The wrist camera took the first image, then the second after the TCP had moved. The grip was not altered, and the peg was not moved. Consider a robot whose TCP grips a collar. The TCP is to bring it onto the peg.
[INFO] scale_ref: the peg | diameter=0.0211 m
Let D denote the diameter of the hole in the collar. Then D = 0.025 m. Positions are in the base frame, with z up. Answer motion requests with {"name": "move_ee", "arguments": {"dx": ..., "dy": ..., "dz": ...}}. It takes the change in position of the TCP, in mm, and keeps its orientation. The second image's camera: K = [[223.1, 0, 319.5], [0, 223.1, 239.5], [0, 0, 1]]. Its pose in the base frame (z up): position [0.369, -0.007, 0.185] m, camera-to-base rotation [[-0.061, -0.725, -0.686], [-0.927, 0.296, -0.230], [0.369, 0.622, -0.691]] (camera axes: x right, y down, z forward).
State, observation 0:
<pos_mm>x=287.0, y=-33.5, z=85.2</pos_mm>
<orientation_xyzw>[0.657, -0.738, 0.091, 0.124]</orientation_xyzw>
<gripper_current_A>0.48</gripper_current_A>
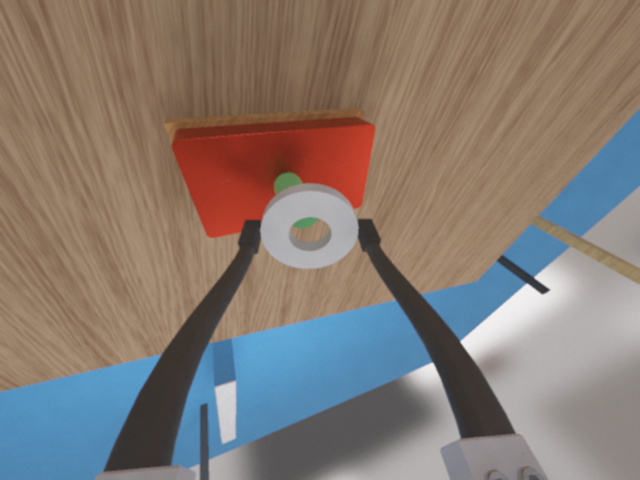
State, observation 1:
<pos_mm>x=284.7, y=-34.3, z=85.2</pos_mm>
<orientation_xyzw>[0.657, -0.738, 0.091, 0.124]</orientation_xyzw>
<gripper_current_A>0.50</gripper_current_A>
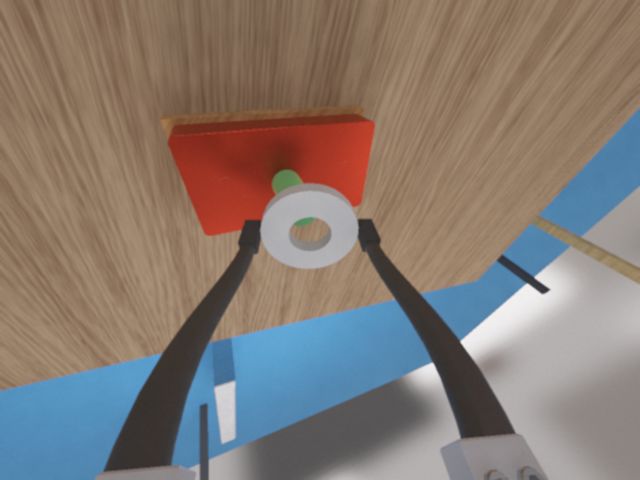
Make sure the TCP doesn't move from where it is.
{"name": "move_ee", "arguments": {"dx": 0.0, "dy": 0.0, "dz": 0.0}}
